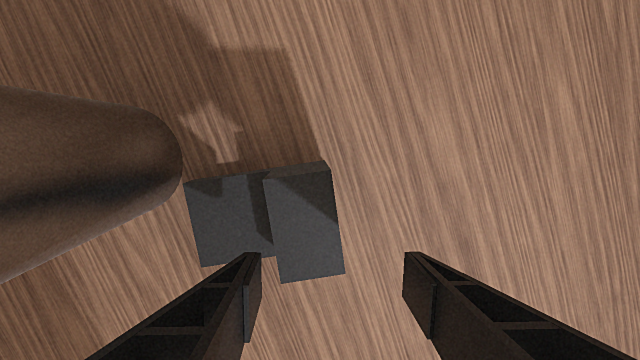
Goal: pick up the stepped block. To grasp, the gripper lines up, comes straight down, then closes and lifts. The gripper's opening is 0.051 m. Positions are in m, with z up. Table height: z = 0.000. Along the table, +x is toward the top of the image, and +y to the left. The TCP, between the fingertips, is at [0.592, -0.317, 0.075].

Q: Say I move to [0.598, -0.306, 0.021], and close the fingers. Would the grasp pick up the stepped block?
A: Yes.

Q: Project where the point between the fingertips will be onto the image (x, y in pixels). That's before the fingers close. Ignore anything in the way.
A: [304, 216]

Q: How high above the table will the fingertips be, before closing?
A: 0.021 m
